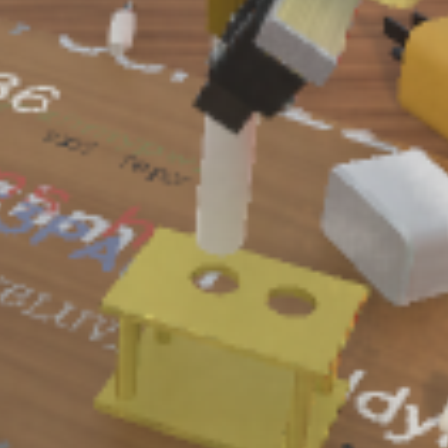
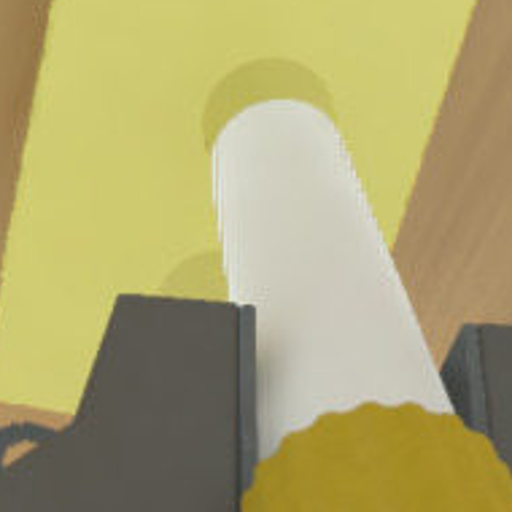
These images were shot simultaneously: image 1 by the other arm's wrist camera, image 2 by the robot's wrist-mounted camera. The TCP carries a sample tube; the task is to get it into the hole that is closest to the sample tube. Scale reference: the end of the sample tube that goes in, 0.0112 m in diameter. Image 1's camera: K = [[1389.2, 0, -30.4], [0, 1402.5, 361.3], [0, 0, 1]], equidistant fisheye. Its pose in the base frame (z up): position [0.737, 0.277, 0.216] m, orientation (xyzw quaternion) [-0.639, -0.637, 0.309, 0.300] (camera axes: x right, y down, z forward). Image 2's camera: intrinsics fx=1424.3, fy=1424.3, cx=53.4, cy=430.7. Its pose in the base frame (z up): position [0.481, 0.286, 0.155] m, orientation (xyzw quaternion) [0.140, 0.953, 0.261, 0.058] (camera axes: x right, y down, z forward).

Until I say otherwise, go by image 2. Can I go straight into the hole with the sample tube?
Yes. It's lined up and straight, so slide it straight in.
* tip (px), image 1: [219, 242]
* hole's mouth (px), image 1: [215, 278]
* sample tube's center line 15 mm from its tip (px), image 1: [224, 185]
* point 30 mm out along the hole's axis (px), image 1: [227, 165]
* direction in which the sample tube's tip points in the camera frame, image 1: [0.02, 0.78, 0.63]
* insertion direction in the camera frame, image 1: [0.01, 0.78, 0.63]
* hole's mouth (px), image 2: [268, 123]
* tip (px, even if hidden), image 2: [276, 161]
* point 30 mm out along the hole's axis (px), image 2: [306, 262]
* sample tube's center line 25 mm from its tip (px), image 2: [312, 289]
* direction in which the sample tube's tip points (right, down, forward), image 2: [0.04, -0.51, 0.86]
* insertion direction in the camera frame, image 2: [0.04, -0.51, 0.86]
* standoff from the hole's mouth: 10.1 mm
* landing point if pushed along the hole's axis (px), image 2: [265, 121]
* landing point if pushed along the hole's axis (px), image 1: [214, 279]
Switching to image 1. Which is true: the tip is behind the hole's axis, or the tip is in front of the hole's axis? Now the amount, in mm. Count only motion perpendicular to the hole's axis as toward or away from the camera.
in front, 0.2 mm
